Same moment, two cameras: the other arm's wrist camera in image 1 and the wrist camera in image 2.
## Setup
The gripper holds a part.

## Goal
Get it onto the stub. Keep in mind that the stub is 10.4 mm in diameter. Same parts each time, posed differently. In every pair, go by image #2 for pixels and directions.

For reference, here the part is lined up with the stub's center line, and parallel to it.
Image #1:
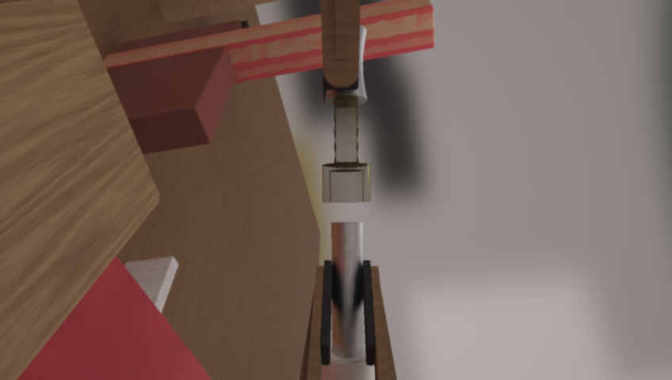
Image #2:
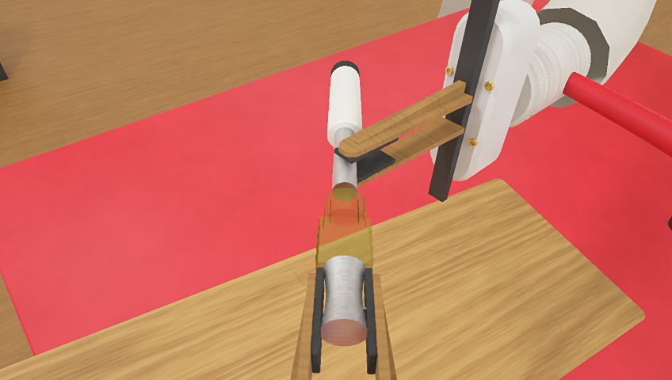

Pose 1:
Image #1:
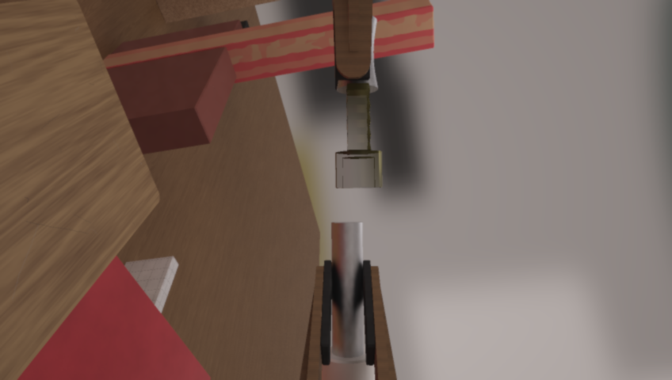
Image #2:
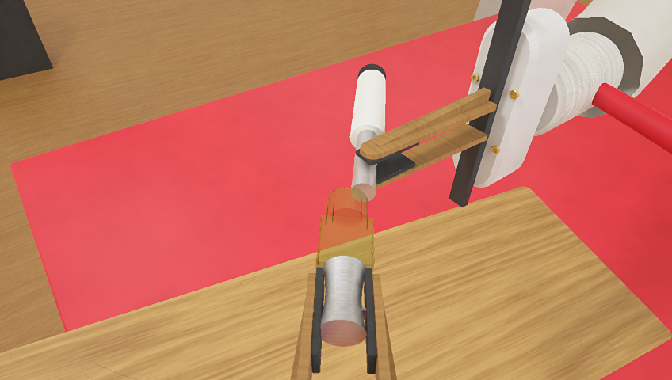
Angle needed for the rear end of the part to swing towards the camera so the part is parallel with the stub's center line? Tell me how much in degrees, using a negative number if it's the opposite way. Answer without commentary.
0

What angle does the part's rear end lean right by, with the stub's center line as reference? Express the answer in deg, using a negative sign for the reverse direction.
3
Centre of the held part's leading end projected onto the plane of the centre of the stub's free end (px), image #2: [349, 183]
